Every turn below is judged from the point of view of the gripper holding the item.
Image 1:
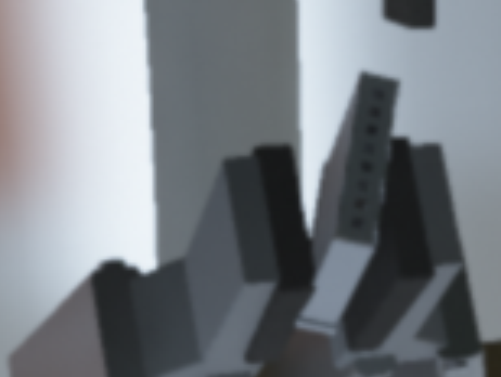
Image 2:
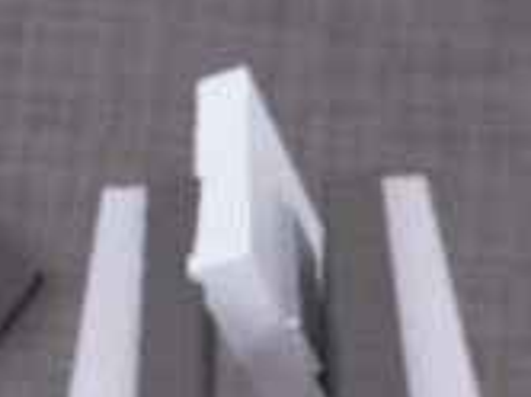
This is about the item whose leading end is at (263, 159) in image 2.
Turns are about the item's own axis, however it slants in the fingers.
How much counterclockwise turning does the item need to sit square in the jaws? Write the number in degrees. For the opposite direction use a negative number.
-19
